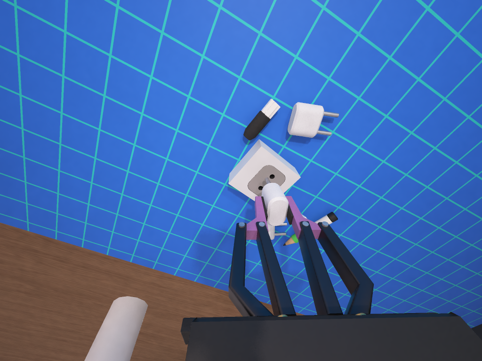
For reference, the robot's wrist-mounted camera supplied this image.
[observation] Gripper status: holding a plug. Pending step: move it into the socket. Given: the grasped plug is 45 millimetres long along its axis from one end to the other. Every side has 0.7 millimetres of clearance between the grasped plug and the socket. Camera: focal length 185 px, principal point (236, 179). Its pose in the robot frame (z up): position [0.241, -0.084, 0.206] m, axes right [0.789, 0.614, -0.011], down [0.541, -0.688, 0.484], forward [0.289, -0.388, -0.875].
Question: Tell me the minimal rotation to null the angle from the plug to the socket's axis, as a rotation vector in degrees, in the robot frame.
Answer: [4, -4, 0]
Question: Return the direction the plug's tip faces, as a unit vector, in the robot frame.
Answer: [-0.08, -0.07, -0.99]
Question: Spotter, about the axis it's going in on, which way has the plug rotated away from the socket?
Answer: Counterclockwise
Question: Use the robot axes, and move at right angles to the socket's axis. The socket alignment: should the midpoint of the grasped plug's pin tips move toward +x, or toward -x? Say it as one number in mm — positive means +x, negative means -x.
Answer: 1.8
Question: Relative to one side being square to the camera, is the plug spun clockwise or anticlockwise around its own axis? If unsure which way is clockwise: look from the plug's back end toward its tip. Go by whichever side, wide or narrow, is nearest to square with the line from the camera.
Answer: Clockwise
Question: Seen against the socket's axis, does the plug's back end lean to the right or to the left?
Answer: Right
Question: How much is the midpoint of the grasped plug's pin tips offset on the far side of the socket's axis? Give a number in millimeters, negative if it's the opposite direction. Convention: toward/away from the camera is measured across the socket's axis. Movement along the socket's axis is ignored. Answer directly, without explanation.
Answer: -1.1
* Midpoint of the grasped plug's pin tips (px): (265, 186)
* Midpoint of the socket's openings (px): (266, 182)
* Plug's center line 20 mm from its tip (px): (270, 197)
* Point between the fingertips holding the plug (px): (272, 200)
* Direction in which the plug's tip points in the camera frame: [-0.09, -0.48, 0.87]
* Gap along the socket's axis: 9.9 mm
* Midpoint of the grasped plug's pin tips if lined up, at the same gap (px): (267, 187)
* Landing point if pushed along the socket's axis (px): (264, 182)
